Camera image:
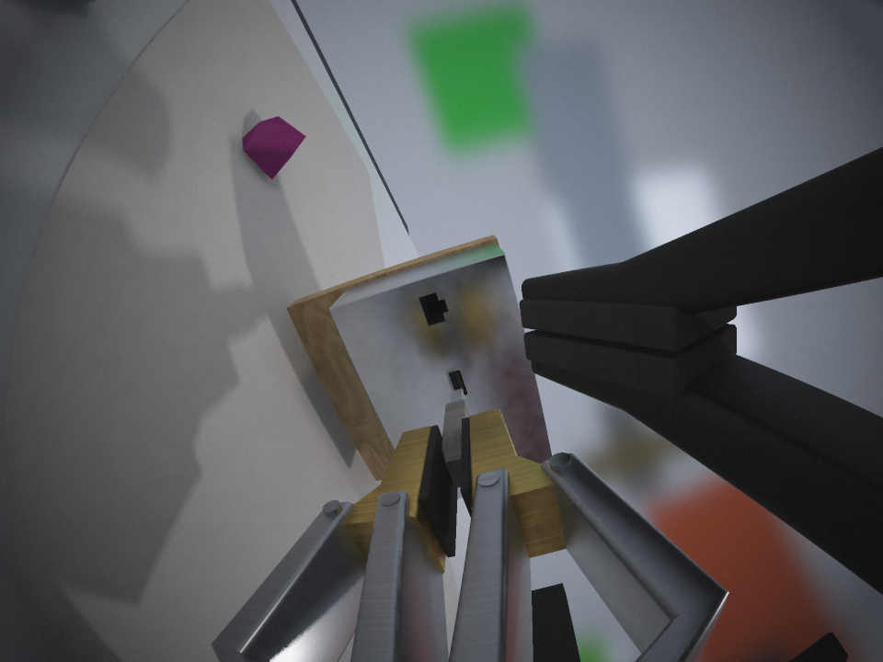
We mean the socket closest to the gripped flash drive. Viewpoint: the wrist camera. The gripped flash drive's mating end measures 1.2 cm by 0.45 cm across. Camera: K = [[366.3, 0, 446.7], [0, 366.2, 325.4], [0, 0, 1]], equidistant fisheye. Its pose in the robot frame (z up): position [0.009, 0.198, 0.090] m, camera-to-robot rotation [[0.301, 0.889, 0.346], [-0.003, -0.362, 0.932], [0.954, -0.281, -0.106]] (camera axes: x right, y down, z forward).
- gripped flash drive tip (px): (461, 402)
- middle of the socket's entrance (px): (458, 383)
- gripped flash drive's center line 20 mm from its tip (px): (460, 428)
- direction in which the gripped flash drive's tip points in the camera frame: [0.05, -0.24, 0.97]
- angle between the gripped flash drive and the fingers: 0°
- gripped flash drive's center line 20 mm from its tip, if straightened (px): (463, 433)
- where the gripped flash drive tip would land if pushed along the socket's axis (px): (460, 390)
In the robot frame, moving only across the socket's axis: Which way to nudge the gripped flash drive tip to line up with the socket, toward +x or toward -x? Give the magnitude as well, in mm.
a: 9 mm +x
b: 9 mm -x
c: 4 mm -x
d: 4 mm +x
c
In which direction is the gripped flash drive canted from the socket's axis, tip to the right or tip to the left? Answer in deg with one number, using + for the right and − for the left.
2
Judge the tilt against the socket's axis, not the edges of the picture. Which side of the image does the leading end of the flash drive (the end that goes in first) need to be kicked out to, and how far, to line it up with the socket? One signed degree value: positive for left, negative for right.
2°
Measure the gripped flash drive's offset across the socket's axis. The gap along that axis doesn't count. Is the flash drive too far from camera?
Yes
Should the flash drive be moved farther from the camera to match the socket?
No
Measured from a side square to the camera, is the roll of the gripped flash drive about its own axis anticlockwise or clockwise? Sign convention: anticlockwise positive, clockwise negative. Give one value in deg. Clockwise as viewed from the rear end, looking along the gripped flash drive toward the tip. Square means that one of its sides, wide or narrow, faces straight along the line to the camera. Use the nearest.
18
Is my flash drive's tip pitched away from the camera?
Yes.
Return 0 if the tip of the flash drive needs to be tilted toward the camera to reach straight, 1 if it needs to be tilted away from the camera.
0
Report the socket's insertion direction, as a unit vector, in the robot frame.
[0.00, 1.00, 0.00]
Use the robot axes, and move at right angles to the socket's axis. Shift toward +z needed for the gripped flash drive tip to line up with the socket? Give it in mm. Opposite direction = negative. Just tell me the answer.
0
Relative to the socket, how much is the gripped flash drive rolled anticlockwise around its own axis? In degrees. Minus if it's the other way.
0
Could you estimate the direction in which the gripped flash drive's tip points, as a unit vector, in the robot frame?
[0.13, 0.99, 0.01]
